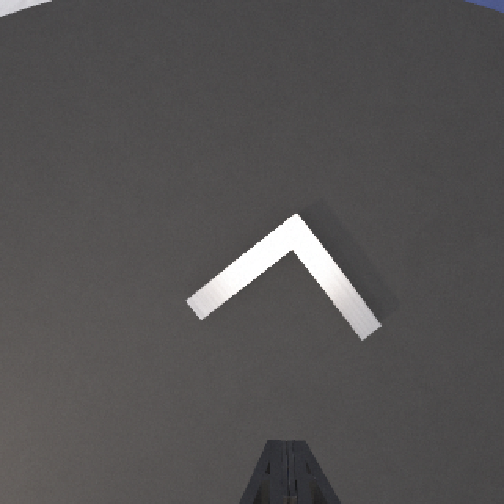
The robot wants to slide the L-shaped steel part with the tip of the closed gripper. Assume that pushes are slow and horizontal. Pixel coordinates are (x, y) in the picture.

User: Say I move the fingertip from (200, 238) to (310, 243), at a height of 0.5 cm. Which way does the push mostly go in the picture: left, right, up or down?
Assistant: right

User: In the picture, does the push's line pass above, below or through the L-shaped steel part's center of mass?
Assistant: Above it

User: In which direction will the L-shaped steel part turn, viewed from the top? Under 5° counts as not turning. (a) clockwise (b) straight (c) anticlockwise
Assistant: a
